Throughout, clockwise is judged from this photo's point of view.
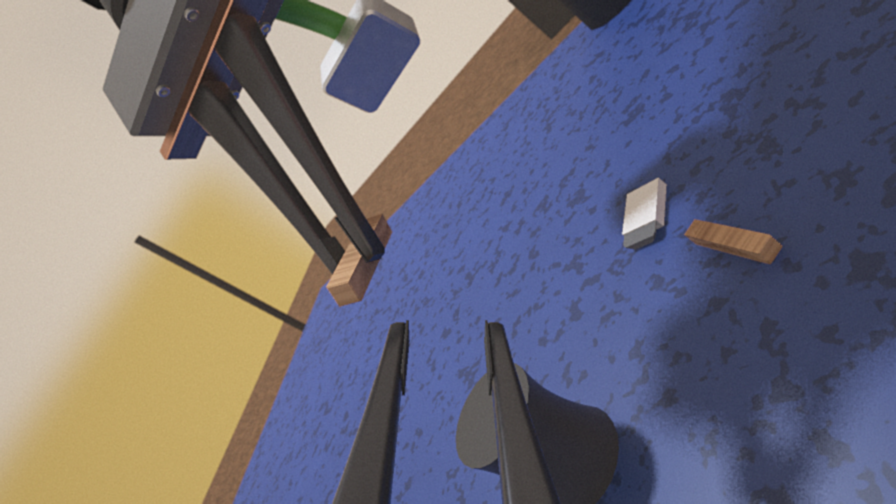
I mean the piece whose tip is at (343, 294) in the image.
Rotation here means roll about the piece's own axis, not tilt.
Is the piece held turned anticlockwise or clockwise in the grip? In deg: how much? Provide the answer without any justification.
clockwise, 31°
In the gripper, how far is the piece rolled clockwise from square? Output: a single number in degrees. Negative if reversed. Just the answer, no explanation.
31
